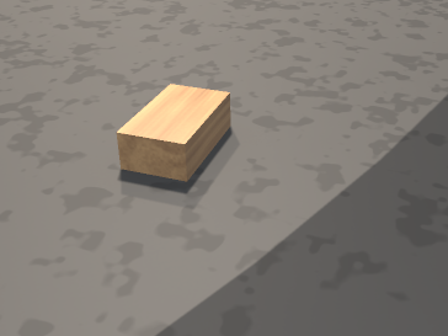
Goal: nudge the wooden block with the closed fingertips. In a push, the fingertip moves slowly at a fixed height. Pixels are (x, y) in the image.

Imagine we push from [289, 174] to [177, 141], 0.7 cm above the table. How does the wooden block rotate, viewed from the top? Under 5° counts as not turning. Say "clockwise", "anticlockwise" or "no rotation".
clockwise
